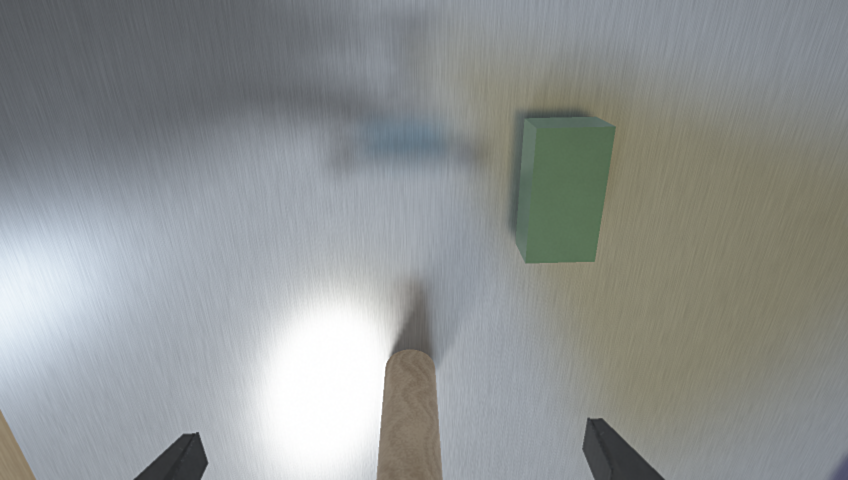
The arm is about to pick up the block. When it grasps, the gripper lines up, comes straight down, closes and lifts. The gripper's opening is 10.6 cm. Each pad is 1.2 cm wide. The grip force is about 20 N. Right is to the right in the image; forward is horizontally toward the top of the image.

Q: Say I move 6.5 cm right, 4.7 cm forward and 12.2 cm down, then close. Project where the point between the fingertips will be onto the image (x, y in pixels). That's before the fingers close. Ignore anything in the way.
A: (536, 158)

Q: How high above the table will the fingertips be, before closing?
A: 1.3 cm

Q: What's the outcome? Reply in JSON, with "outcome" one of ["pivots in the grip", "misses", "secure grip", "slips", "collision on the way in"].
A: {"outcome": "secure grip"}
